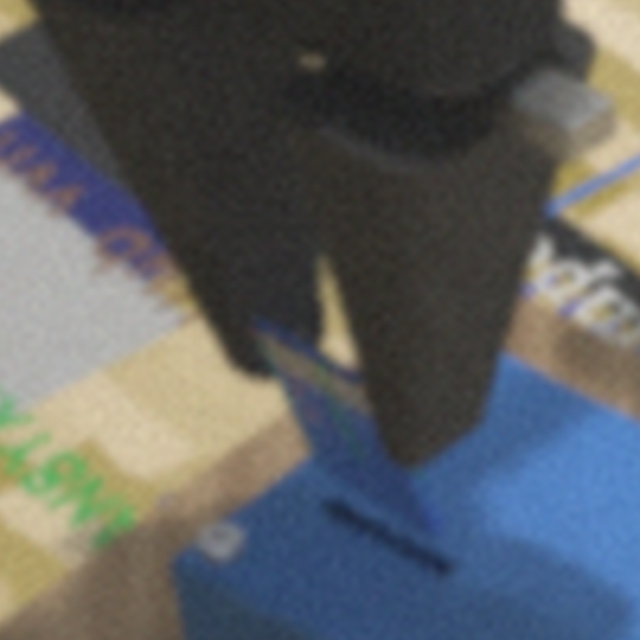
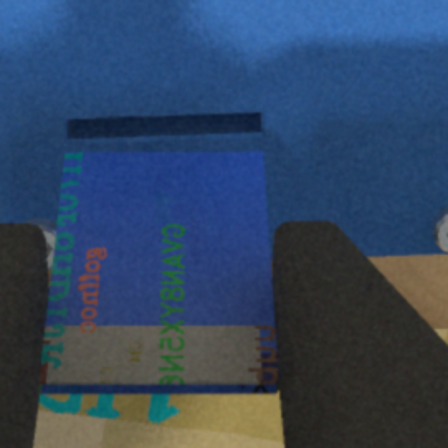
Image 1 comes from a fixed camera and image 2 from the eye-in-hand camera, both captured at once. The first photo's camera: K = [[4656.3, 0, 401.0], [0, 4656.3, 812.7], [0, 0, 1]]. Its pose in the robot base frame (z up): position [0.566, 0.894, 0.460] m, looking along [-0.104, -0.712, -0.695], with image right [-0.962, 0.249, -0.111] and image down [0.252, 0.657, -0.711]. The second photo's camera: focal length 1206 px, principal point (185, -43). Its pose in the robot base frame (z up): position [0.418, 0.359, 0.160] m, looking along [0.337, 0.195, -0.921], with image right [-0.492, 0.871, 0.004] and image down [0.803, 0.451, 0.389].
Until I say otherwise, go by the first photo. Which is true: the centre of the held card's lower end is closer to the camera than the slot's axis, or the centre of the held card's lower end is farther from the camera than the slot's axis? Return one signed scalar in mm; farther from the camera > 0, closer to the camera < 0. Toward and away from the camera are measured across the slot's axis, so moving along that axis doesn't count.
0.0
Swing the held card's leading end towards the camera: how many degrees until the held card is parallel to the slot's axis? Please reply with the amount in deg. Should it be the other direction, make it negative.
8
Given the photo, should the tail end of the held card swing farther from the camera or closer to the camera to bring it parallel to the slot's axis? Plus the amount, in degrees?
8° farther
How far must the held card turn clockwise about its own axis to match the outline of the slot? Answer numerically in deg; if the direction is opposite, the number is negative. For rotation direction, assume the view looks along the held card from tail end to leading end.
-2
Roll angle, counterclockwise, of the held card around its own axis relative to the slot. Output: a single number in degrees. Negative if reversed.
-2
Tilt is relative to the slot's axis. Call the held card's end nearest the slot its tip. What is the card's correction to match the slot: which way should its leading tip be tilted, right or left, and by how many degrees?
Left, 11 degrees
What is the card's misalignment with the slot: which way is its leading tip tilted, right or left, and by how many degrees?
Right, 11 degrees
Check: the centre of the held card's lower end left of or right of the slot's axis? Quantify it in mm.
0.0 mm
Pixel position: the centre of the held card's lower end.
(382, 499)
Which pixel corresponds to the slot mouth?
(387, 535)
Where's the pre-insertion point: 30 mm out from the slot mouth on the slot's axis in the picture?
(362, 372)
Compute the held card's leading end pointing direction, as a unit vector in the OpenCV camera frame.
[0.28, 0.56, 0.78]
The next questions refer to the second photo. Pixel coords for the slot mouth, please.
(164, 127)
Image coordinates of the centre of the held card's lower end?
(164, 156)
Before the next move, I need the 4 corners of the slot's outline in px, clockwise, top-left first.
(66, 121), (261, 114), (262, 134), (67, 141)
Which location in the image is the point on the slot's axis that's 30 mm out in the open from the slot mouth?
(160, 277)
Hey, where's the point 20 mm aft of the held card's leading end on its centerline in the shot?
(161, 291)
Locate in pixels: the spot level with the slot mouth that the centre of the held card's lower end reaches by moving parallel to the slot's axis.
(164, 127)
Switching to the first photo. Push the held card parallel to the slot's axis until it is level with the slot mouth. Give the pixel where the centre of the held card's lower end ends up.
(387, 536)
